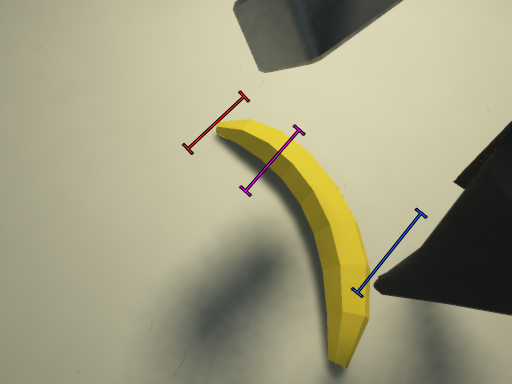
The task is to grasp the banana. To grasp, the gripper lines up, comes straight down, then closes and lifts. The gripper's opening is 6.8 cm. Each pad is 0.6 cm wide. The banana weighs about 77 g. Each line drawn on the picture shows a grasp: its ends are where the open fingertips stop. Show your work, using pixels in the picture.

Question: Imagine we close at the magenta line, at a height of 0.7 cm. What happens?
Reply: Open fingertips: [245, 191] and [299, 130]
Way in: clear.
The fingers overlap it by 1.8 cm from their tips.
Width at the pads: 2.8 cm
Once gripped, the pads press on it about 10° from head-on.
Weight: about 77 g
Center of mass: [307, 201], 4.5 cm horizontally from the middle of where it's gripped
The pads can hold that.
Answer: It's held firmly, and lifts cleanly.
